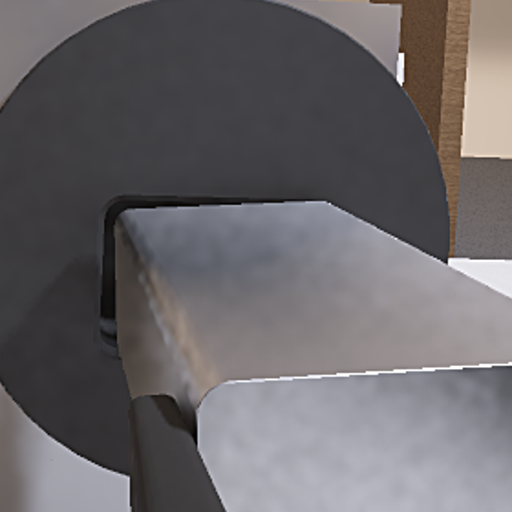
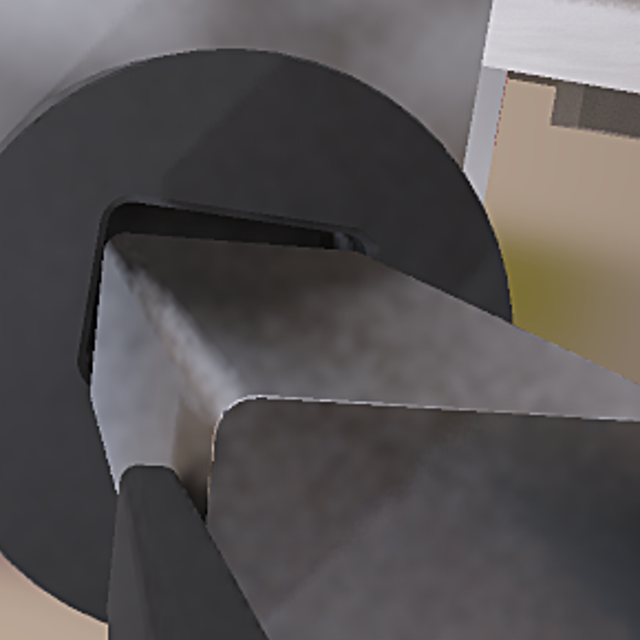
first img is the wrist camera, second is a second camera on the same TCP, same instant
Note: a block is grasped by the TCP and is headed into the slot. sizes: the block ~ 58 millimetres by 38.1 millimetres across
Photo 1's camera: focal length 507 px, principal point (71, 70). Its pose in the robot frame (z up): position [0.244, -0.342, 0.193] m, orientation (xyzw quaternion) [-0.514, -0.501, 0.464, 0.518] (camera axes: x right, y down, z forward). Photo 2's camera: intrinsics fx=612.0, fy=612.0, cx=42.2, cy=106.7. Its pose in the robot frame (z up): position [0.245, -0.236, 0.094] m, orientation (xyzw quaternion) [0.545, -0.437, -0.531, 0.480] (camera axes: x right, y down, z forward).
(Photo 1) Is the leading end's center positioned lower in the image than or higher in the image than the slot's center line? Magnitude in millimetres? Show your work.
Leading end at (227, 278), slot at (214, 279)
Gap along the axis ≈ 5.5 mm
Pushed straight in, it lands at (220, 269)
Its miss has a component of 9.9 px up in the image
Scale that way ≈ 3.68 px/mm
Offset = 9.9 / 3.68 = 2.7 mm
Answer: higher, 2.7 mm
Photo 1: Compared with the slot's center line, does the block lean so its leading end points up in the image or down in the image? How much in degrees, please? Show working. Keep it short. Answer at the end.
Leading end at (227, 278)
50 mm back along its center line: (343, 417)
If it were straight, that would be at (343, 417)
The difference has a component of 0.0 px down in the image
At about 6.15 px/mm, that's 0.0 / 6.15 = 0.0 mm
Its back end leans asin(0.0 / 50) = 0° that way
Answer: 0°
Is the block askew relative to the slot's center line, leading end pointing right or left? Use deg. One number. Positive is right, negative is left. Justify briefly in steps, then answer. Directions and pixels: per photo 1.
Leading end at (227, 278)
50 mm back along its center line: (343, 417)
If it were straight, that would be at (343, 417)
The difference has a component of 0.0 px left
At about 6.09 px/mm, that's 0.0 / 6.09 = 0.0 mm
Its back end leans asin(0.0 / 50) = 0° that way
Answer: 0
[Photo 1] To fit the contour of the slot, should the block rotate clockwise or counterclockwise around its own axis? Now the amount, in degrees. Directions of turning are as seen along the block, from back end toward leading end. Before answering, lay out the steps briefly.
Across its leading end, its midline runs from (115, 283) to (336, 272)
Matched to the slot, that would run from (115, 276) to (336, 279)
So it's rolled about 4° counterclockwise
Answer: clockwise, 4°
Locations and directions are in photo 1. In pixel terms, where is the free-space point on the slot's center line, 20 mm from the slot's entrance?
(244, 318)
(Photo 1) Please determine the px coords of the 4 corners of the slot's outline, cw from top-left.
(106, 201), (327, 207), (318, 353), (99, 352)
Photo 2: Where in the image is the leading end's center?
(231, 330)
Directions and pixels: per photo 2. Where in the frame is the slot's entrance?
(230, 309)
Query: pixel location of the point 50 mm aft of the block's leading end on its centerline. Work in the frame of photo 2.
(372, 482)
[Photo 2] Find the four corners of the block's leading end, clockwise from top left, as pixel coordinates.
(105, 231), (372, 252), (353, 426), (88, 410)
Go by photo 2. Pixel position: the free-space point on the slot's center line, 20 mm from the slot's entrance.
(269, 348)
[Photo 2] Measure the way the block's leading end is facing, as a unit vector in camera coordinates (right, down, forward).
[-0.06, -0.03, 1.00]
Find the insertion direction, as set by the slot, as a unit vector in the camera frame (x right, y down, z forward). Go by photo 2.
[-0.06, -0.03, 1.00]
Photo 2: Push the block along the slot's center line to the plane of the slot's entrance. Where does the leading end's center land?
(222, 320)
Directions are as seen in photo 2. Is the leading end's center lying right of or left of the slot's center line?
left
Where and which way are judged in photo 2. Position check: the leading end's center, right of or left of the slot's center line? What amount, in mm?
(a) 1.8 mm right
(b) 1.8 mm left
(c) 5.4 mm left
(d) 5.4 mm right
b
